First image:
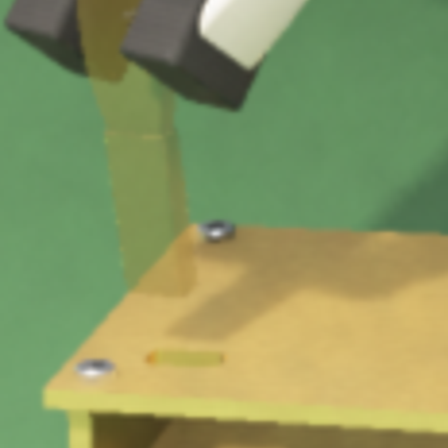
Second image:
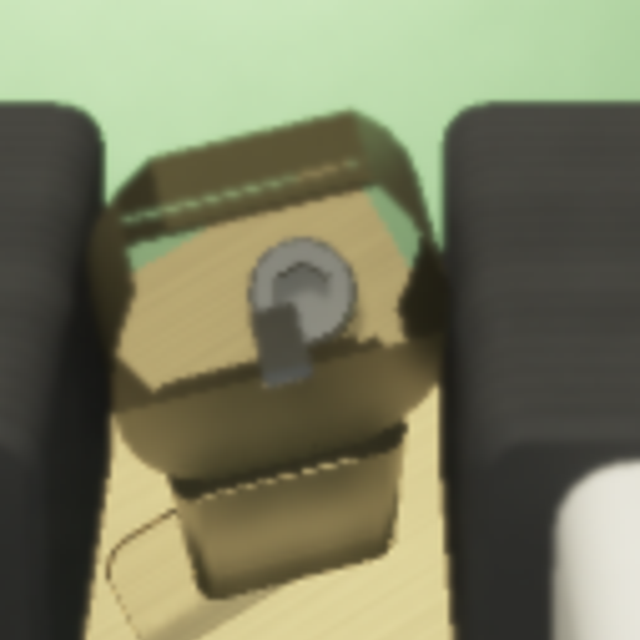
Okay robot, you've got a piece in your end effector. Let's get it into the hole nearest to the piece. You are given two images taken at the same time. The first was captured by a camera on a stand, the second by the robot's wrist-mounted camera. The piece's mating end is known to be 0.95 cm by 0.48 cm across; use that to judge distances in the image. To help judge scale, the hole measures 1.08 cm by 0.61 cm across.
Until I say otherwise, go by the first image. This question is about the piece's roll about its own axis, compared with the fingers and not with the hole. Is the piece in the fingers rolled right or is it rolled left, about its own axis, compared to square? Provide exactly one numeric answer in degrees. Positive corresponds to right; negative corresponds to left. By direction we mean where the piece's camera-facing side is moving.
14.1

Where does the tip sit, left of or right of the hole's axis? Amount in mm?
left, 2.7 mm

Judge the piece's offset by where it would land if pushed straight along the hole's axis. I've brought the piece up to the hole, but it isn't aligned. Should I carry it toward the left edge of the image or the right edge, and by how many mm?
The right edge, 2.7 mm

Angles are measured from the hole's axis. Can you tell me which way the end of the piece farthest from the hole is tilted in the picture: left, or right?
Left

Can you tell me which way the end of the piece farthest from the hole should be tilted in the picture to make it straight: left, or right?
Right

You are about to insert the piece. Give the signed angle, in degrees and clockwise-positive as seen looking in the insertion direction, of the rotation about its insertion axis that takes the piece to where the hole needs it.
-16.2°

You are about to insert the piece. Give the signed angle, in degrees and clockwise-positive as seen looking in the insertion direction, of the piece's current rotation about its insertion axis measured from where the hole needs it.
+16.2°

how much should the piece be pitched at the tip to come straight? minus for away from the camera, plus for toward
+3.9°

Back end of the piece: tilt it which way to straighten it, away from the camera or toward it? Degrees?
Away from the camera, 3.9°

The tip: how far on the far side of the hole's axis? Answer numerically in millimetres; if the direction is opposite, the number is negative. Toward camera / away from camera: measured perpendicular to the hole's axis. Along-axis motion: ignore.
2.5

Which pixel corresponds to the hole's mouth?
[185, 358]

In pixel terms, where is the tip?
[162, 288]

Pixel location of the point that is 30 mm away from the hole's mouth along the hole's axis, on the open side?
[176, 144]

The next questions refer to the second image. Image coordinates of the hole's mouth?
[218, 553]

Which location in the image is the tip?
[288, 530]

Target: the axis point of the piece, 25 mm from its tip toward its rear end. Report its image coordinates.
[278, 402]

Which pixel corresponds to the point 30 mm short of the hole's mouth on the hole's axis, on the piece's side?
[183, 494]

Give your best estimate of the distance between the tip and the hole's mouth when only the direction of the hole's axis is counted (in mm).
9.2 mm

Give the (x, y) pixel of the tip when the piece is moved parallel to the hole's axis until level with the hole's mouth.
[292, 545]

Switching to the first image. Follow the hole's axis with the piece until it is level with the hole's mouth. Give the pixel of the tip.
[165, 353]
